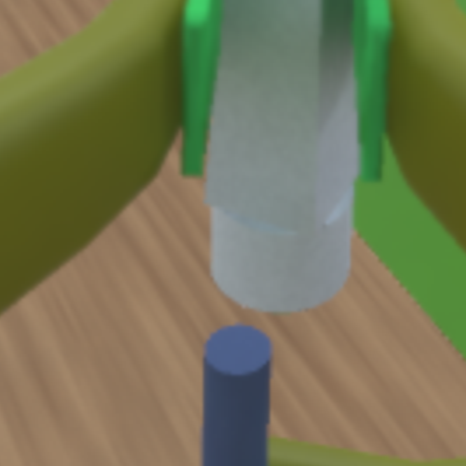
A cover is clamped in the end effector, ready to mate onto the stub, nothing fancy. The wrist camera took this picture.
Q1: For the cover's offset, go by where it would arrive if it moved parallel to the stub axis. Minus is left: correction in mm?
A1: -3.8 mm
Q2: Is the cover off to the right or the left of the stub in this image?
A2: The right
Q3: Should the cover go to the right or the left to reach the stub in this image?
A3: The left
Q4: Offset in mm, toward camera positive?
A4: 2.7 mm
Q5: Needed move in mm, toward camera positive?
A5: -2.7 mm
